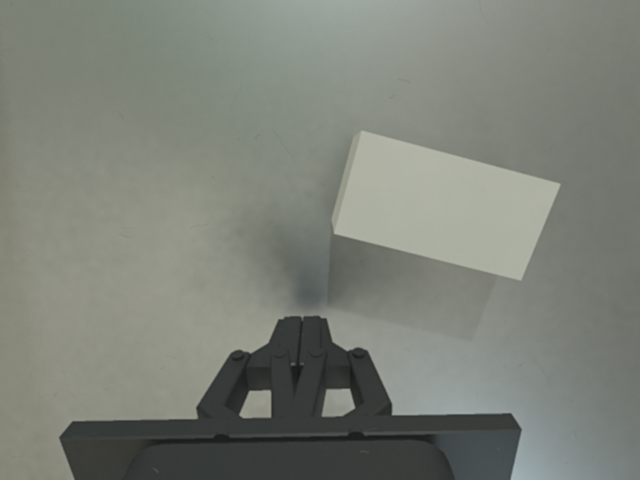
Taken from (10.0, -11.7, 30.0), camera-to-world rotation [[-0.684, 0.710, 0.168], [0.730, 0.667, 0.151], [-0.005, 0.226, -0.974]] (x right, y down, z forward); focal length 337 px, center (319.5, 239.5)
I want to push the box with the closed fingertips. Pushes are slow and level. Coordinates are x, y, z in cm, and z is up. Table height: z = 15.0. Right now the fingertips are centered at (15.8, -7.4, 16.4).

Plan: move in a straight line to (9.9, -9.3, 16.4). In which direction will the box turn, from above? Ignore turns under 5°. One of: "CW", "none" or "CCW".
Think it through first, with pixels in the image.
The push goes from (302, 328) to (367, 201).
In the image, it goes mostly up.
The center of mass is at (431, 203).
The push's line passes left of the center of mass.
Pushing up, left of the center of mass, turns it clockwise.
Answer: CW
